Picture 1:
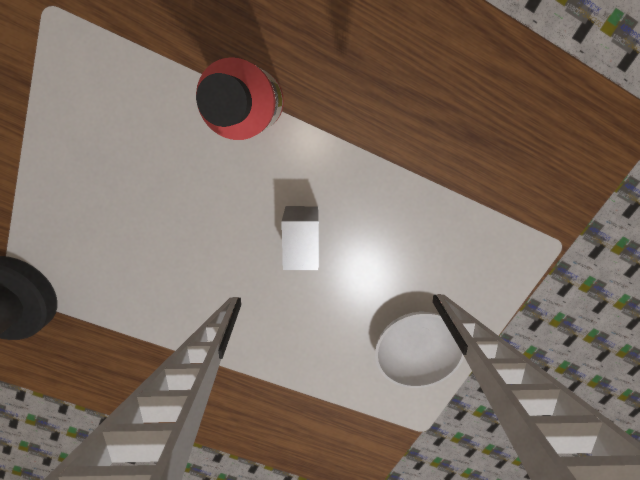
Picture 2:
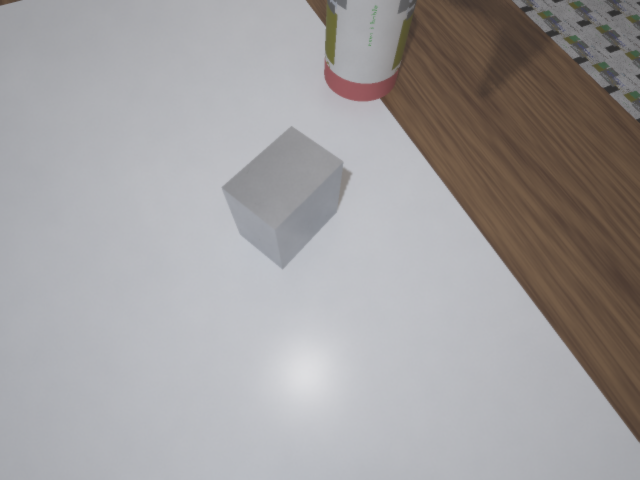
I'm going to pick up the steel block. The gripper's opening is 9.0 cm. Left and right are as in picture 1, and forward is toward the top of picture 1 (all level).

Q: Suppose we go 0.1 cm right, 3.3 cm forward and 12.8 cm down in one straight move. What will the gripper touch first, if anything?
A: Nothing
